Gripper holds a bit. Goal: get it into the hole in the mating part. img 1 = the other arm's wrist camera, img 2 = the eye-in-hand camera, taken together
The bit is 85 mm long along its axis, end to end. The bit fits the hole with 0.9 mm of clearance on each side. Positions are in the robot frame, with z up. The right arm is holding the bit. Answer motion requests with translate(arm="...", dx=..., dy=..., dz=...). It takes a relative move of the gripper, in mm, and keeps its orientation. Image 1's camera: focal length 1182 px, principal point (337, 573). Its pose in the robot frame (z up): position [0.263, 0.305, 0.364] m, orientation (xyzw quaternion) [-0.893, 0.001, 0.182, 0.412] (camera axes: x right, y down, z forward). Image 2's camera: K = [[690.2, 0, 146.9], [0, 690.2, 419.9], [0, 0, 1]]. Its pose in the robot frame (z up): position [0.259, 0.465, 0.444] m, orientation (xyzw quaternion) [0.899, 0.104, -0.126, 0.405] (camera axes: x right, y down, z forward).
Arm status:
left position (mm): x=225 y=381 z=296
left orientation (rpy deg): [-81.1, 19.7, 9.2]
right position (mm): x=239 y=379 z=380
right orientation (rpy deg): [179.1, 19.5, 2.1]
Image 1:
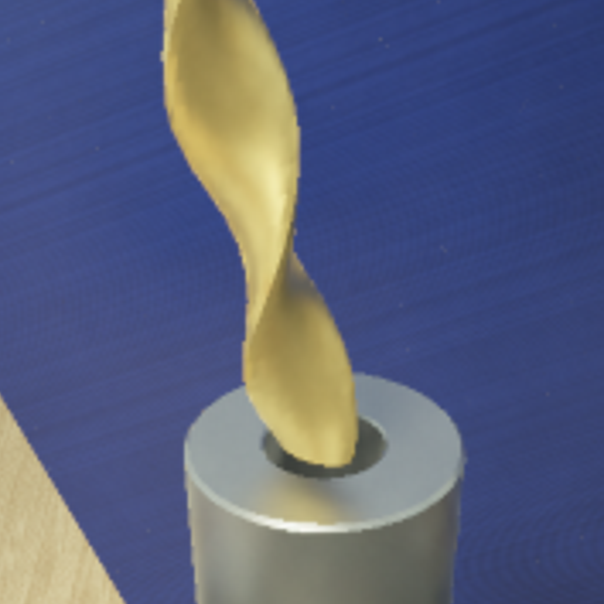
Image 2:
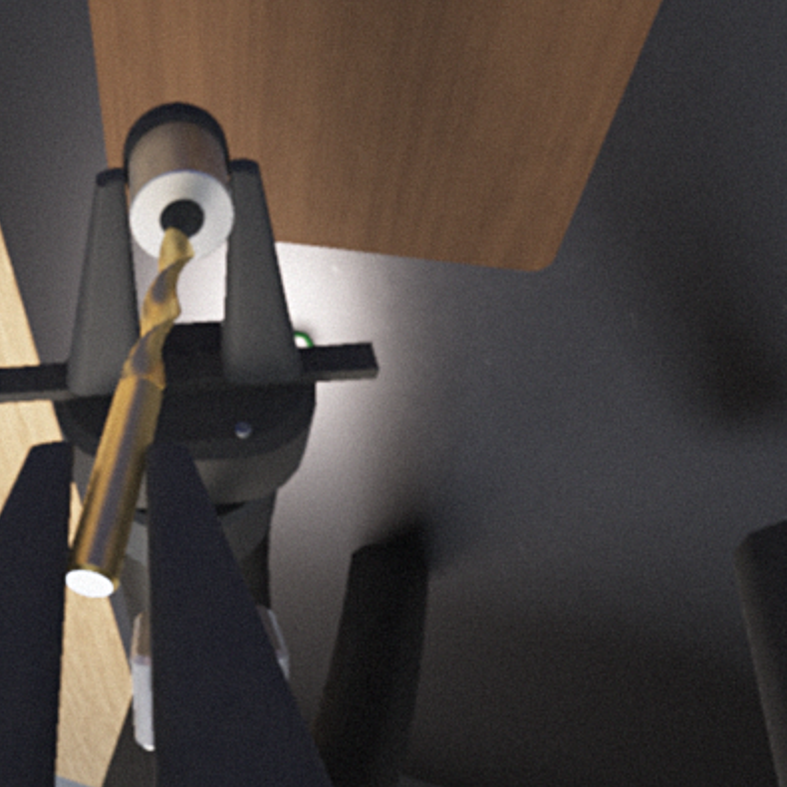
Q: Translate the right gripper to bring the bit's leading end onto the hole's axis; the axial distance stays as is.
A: translate(arm="right", dx=0, dy=4, dz=0)
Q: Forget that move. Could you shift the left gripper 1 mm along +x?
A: translate(arm="left", dx=1, dy=0, dz=0)
